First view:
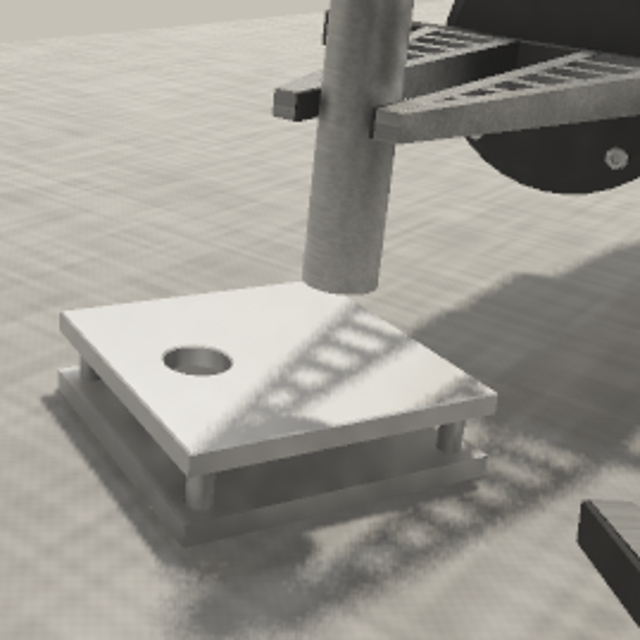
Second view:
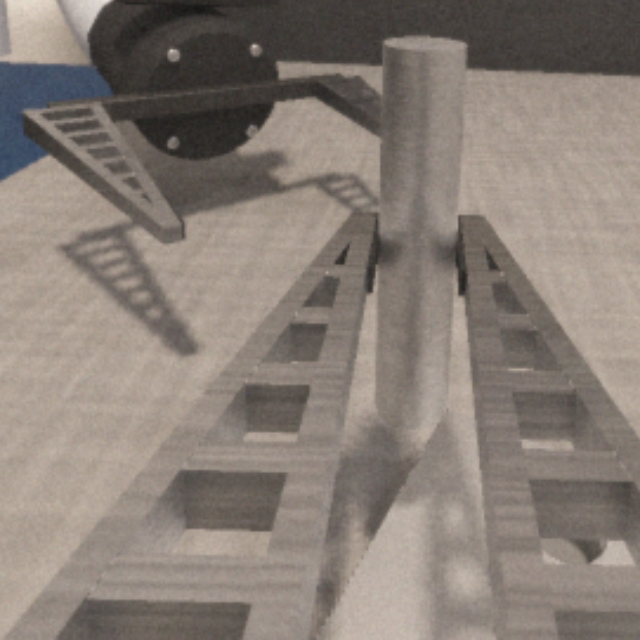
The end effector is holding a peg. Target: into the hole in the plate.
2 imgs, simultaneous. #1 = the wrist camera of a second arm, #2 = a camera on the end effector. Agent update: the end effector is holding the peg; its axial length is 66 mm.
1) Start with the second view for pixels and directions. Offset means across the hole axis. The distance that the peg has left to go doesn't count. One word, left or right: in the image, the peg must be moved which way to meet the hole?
right
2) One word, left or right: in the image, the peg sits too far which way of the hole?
left
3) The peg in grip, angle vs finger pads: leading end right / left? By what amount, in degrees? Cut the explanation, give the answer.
0°
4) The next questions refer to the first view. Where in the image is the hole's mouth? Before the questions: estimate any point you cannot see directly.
(197,359)
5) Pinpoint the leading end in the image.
(339,281)
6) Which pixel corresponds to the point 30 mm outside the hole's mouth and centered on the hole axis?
(207,217)
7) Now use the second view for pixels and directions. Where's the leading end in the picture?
(411,400)
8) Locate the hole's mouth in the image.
(568,527)
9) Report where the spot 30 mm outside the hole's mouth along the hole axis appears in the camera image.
(582,391)
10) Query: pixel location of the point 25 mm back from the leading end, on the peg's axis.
(416,276)
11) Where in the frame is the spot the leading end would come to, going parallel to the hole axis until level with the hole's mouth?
(406,518)
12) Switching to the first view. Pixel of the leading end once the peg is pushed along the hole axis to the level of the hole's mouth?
(323,414)
